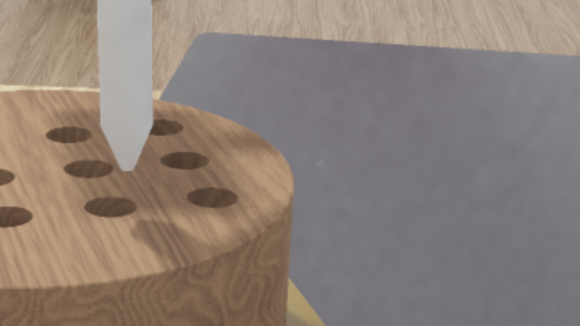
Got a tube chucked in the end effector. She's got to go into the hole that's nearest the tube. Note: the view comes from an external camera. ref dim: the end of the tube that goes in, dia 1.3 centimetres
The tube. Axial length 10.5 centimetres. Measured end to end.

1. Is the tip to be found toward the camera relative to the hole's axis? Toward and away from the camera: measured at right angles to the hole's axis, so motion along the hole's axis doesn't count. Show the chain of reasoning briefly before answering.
Tip at x=127, y=168, hole at x=110, y=206
Gap along the axis ≈ 11.7 mm
Pushed straight in, it lands at x=127, y=211
Its miss has a component of 4.9 px toward the camera
Scale that way ≈ 1.53 px/mm
Offset = 4.9 / 1.53 = 3.2 mm
Answer: Yes

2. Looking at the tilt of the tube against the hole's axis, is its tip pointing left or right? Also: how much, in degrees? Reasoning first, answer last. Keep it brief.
Tip at x=127, y=168
30 mm back along its center line: x=125, y=52
If it were straight, that would be at x=126, y=52
The difference has a component of 1.7 px left
At about 4.12 px/mm, that's 1.7 / 4.12 = 0.4 mm
Its back end leans asin(0.4 / 30) = 1° that way, so its tip points right
Answer: 1 degree right

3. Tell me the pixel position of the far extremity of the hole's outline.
x=110, y=196

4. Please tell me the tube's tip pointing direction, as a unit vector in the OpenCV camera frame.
[0.01, 0.87, 0.49]

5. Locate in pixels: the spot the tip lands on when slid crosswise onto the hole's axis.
x=110, y=164
